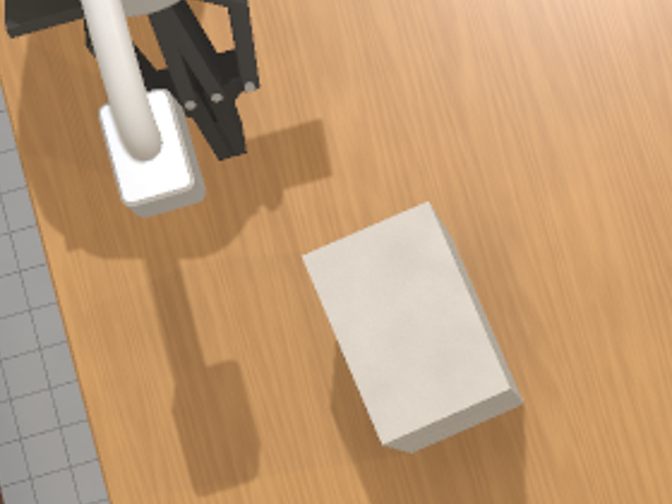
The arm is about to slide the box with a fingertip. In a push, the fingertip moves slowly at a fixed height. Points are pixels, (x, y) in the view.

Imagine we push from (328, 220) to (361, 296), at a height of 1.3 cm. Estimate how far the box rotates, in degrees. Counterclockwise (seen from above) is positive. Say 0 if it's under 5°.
8
